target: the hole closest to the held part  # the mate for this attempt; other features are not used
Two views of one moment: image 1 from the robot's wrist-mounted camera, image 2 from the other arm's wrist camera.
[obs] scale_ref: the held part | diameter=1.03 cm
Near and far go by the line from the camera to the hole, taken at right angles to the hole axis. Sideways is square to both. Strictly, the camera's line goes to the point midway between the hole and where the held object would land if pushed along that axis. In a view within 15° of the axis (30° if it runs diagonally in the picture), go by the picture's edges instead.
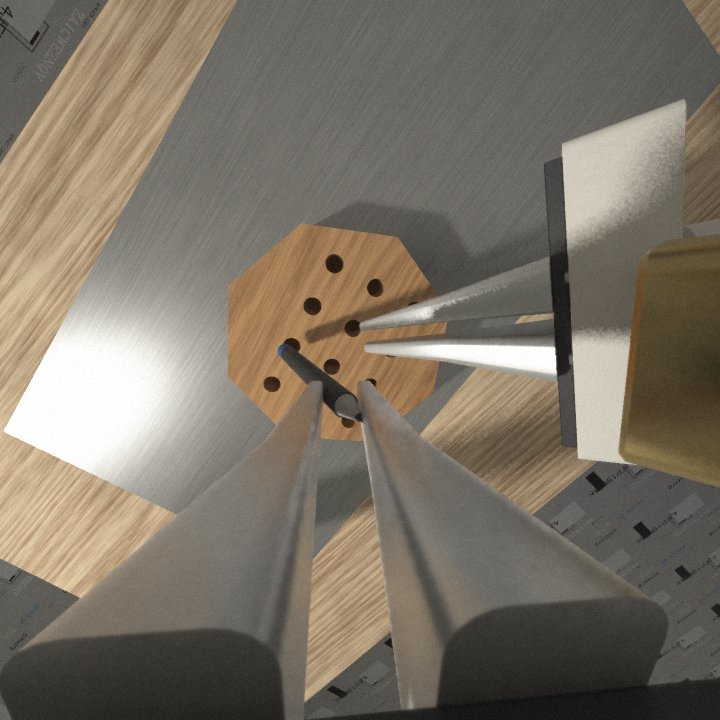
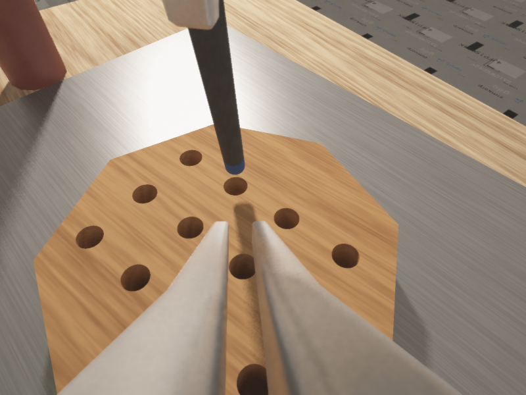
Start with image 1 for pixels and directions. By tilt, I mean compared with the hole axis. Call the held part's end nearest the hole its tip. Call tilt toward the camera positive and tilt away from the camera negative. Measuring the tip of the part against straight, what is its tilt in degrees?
-13°
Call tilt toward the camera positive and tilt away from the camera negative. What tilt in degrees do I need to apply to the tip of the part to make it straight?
+13°
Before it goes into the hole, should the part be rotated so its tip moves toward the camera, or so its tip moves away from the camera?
It should be rotated so its tip moves toward the camera.
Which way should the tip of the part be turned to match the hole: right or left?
Right
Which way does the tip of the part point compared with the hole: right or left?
Left
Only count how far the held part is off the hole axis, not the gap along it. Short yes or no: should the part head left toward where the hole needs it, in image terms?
No
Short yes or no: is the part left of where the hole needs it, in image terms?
Yes
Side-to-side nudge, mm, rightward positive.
3 mm
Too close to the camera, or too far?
Too far.
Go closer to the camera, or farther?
Closer.
